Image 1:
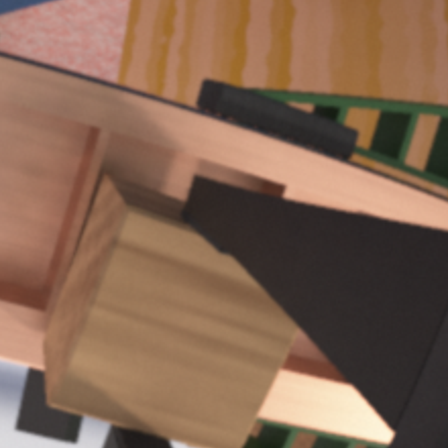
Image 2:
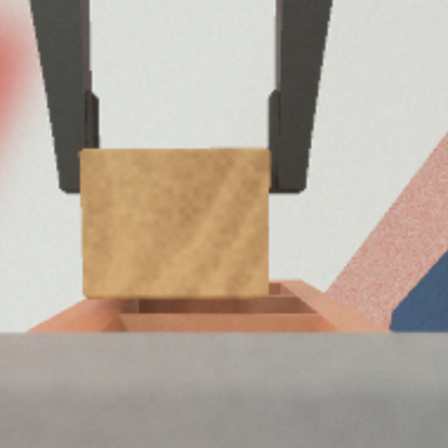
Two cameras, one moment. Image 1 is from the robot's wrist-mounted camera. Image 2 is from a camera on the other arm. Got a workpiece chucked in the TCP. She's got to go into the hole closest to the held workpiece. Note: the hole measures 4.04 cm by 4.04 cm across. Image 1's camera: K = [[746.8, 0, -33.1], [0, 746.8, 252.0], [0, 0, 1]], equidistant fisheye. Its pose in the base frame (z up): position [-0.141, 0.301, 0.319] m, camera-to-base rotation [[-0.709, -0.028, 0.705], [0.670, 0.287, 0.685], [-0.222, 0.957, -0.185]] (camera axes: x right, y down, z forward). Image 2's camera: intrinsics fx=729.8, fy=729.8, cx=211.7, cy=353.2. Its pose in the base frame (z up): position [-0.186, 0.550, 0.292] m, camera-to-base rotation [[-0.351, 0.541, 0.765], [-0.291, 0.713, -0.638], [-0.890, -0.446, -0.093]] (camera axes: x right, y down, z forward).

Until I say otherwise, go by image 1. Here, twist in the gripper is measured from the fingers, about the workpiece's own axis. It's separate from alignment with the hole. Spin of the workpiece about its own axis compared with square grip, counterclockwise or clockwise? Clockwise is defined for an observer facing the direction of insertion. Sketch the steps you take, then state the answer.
Across its leading end, its midline runs from [126, 362] to [189, 206]
Square in the fingers, that would run from [131, 364] to [183, 204]
So it's rolled about 4° clockwise
=> clockwise
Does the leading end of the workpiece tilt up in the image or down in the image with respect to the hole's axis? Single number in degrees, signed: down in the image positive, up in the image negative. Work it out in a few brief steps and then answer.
Leading end at [157, 286]
30 mm back along its center line: [188, 342]
If it were straight, that would be at [193, 343]
The difference has a component of 1.4 px up in the image
At about 5.35 px/mm, that's 1.4 / 5.35 = 0.3 mm
Its tail end leans asin(0.3 / 30) = 1° that way, so its leading end points down in the image
=> 1
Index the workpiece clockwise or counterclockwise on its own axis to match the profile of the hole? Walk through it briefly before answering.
Across its leading end, its midline runs from [126, 362] to [189, 206]
Matched to the hole, that would run from [130, 363] to [185, 205]
So it's rolled about 3° clockwise
=> counterclockwise
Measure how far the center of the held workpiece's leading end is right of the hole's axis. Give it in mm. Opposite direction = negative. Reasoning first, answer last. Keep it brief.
Leading end at [157, 286], hole at [172, 249]
Gap along the axis ≈ 1.9 mm
Pushed straight in, it lands at [155, 284]
Its miss has a component of 14.3 px left
Scale that way ≈ 4.56 px/mm
Offset = 14.3 / 4.56 = 3.1 mm
=> -3.1
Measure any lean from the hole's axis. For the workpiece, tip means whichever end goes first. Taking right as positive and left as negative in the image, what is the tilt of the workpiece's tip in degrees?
2°
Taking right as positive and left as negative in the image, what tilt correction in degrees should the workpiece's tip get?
-2°
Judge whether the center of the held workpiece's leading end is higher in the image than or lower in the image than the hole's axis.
lower
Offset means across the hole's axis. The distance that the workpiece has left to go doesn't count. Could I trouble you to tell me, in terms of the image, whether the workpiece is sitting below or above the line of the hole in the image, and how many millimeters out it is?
Below, 7.6 mm
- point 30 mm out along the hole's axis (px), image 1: [212, 298]
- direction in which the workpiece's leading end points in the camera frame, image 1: [0.06, -0.28, 0.96]
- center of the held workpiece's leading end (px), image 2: [183, 294]
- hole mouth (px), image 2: [218, 303]
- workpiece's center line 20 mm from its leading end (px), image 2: [182, 206]
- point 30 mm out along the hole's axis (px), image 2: [218, 169]
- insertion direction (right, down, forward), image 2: [0.00, 0.99, 0.17]
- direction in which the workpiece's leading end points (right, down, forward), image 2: [0.00, 0.99, 0.14]
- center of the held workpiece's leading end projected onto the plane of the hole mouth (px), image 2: [183, 302]
